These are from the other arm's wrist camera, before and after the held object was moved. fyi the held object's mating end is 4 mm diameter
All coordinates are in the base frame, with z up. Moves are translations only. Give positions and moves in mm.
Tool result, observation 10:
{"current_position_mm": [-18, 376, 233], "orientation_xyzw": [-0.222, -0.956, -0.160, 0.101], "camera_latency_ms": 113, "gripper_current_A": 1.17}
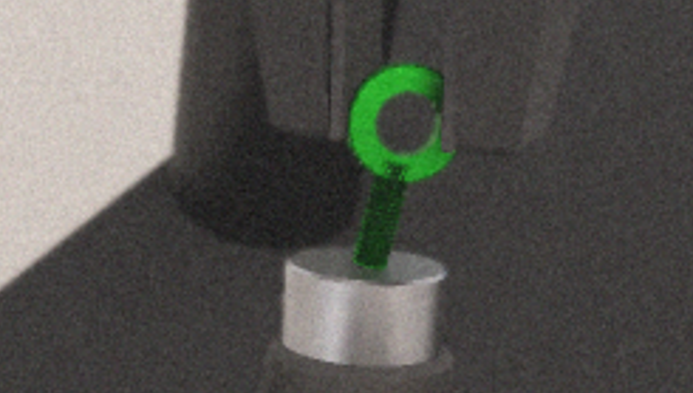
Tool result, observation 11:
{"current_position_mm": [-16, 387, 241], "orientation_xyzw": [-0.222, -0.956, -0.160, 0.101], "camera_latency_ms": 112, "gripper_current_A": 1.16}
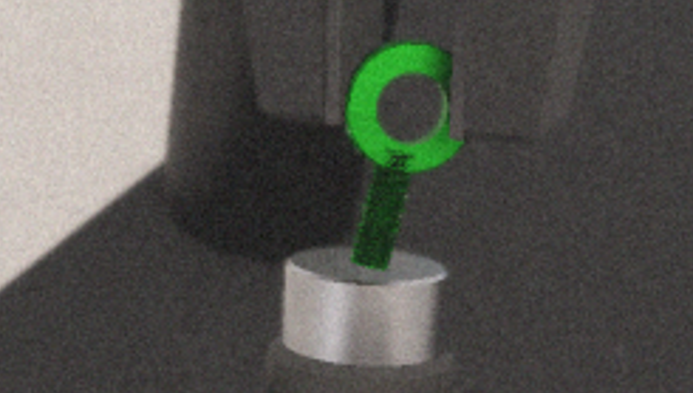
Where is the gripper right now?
[-16, 387, 241]
